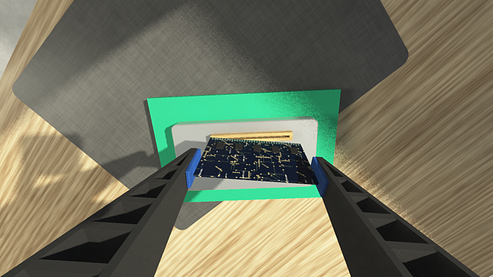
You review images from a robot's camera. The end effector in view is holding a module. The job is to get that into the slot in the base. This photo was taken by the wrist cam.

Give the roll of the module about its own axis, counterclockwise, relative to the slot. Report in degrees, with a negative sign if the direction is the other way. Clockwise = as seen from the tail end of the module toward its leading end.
-6.6
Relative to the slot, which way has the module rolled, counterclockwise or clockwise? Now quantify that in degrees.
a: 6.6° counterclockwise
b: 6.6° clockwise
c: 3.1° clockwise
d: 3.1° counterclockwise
b
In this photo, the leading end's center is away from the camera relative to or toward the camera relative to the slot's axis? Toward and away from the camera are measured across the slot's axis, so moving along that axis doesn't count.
Toward
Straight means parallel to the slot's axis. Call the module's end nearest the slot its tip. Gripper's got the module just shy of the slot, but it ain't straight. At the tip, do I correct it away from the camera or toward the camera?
Away
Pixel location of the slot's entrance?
(251, 138)
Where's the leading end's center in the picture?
(255, 141)
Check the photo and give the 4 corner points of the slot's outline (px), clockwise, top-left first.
(214, 138), (288, 135), (288, 137), (215, 140)
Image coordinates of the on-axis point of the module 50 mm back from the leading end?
(256, 178)
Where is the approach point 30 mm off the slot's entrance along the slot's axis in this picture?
(251, 148)
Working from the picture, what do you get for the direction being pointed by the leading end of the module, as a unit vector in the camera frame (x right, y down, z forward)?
[0.02, -0.45, 0.89]
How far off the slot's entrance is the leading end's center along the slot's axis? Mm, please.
Hard to tell from this far: probably 22 to 43 mm. A closer look would help.
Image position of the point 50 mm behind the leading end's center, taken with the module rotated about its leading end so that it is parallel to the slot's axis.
(257, 168)
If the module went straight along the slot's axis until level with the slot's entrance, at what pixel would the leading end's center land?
(254, 131)
